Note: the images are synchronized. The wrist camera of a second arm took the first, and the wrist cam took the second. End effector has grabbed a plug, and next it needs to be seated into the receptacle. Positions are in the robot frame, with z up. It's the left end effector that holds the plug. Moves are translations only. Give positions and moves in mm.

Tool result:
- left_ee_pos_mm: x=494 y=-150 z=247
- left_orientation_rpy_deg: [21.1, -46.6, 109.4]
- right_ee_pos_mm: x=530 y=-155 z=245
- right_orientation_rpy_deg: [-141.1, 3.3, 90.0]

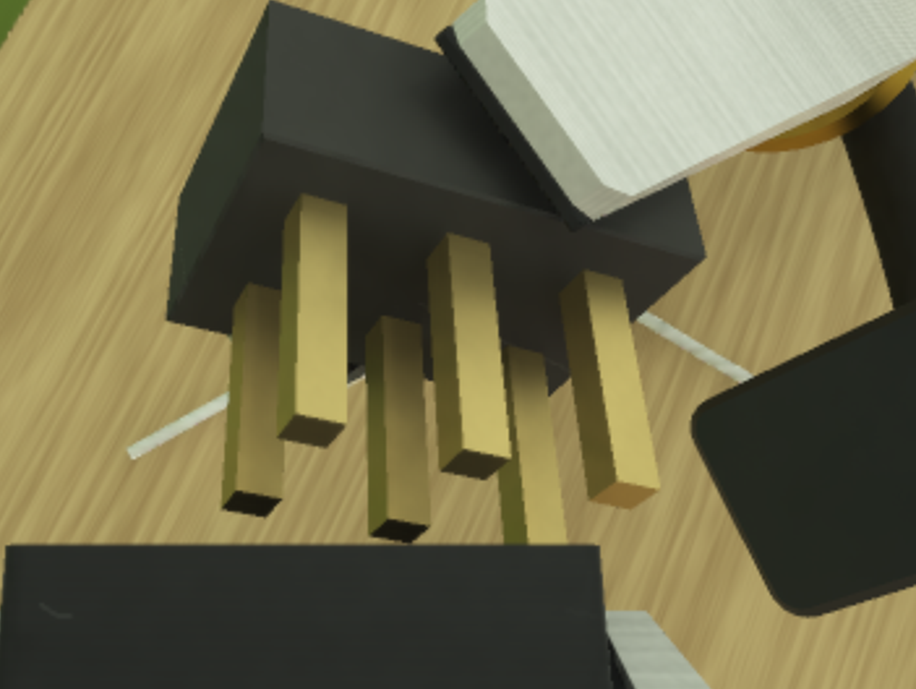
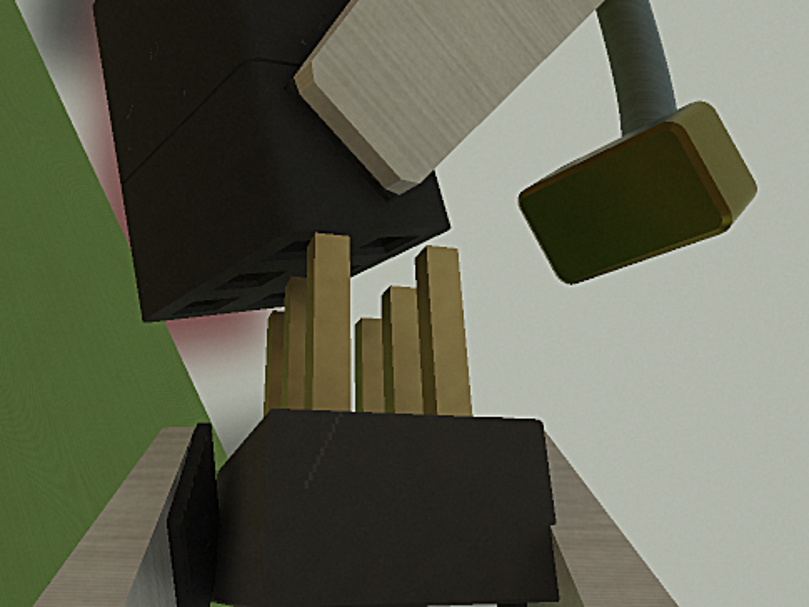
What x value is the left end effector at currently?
494
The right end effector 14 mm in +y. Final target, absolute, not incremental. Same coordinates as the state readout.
x=530 y=-141 z=245
